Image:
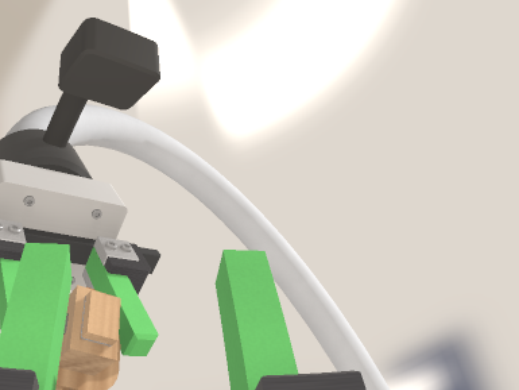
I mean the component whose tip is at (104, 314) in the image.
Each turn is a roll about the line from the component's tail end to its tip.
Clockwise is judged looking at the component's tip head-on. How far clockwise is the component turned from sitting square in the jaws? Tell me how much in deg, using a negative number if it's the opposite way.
12
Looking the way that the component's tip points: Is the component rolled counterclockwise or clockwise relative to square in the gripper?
counterclockwise
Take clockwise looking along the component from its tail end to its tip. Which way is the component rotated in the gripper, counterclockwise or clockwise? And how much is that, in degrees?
12 deg counterclockwise
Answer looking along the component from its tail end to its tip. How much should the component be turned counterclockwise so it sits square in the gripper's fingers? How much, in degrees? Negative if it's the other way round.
-12
